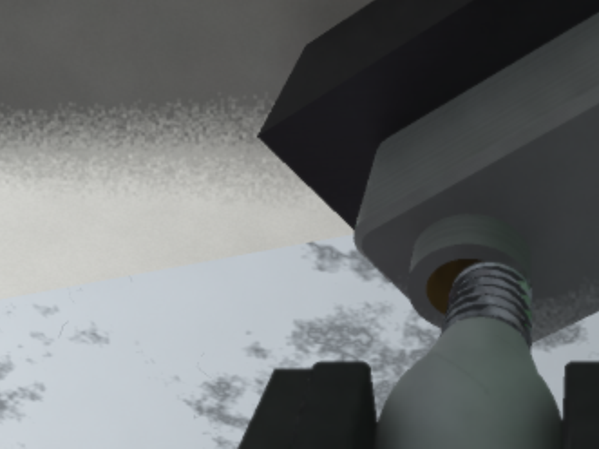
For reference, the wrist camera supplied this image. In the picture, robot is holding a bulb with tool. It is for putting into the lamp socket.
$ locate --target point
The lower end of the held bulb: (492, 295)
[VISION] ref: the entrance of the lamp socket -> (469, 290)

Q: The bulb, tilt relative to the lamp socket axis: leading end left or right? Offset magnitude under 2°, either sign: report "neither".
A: right
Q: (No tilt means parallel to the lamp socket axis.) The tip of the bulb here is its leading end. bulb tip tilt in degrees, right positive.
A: 4
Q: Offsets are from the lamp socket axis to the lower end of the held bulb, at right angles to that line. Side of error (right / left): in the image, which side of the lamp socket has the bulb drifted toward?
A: Right
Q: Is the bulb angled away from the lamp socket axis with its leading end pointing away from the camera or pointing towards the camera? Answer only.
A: away
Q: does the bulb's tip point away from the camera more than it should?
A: yes
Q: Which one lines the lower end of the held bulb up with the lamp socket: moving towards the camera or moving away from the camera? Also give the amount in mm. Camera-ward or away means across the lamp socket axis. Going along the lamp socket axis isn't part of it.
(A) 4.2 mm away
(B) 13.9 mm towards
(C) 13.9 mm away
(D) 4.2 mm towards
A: A
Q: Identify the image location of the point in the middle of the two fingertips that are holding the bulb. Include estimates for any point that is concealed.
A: (471, 438)
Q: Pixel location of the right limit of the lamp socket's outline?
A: (512, 292)
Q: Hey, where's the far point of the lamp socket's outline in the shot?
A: (467, 320)
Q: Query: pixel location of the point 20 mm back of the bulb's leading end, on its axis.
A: (475, 409)
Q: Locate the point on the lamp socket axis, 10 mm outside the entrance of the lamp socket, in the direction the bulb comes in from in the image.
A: (464, 348)
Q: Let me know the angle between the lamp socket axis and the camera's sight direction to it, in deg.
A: 48°
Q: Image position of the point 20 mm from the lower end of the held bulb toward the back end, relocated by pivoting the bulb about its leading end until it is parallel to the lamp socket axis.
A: (486, 432)
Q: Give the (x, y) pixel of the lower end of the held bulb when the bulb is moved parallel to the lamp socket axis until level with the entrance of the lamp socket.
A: (493, 270)
